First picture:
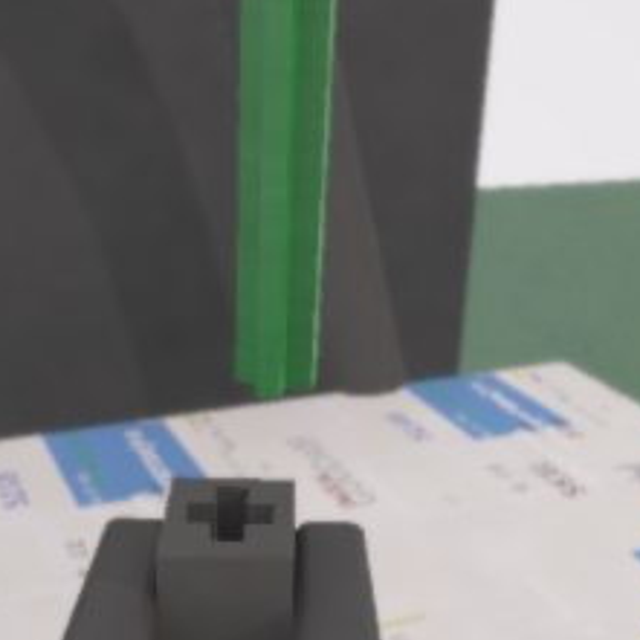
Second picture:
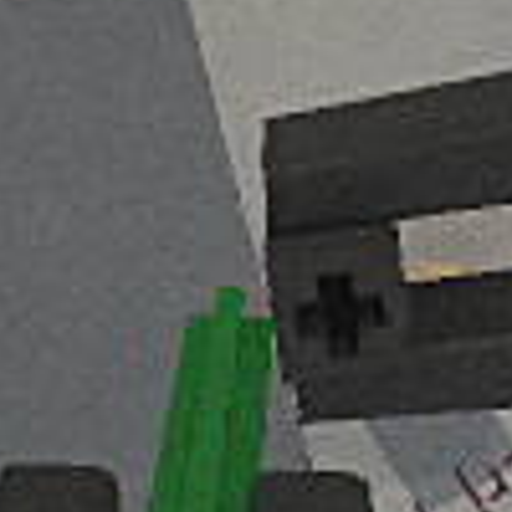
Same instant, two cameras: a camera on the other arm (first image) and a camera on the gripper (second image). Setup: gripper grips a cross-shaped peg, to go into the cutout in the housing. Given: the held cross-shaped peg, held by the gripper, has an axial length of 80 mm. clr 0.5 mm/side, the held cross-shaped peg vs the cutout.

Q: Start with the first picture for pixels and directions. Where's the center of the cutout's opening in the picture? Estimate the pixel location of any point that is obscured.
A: (229, 513)

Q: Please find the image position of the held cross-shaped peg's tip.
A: (275, 379)

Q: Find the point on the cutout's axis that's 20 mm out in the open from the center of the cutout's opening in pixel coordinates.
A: (225, 328)

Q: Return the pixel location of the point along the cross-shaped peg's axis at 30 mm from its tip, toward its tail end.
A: (285, 78)

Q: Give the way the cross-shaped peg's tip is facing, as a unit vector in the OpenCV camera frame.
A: [-0.04, 0.88, 0.47]

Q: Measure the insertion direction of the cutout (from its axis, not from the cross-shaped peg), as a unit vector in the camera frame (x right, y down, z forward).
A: [-0.02, 0.88, 0.48]

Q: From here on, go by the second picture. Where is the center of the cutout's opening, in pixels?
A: (339, 316)

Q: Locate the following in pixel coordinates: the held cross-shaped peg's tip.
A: (230, 328)

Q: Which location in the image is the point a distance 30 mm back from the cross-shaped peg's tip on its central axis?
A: (208, 477)

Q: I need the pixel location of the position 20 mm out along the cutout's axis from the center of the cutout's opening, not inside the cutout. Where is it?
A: (341, 407)

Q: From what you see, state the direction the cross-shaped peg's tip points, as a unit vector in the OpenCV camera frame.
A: [-0.01, -0.30, 0.95]

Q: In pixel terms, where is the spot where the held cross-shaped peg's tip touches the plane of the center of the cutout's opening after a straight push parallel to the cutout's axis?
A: (235, 287)

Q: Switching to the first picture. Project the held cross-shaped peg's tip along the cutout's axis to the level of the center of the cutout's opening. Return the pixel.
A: (275, 460)

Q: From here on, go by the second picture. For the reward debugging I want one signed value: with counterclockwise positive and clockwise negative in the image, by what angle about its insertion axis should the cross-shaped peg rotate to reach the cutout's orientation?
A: 10°

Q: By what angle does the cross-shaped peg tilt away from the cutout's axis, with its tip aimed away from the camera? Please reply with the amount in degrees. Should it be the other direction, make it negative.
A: 1

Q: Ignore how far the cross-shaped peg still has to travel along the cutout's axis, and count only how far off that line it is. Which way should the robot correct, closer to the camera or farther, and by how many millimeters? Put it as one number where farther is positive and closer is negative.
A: +2.4 mm

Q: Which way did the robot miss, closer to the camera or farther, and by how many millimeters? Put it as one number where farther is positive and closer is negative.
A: -2.4 mm

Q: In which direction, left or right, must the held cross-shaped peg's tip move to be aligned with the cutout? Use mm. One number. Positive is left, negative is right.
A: -9.9
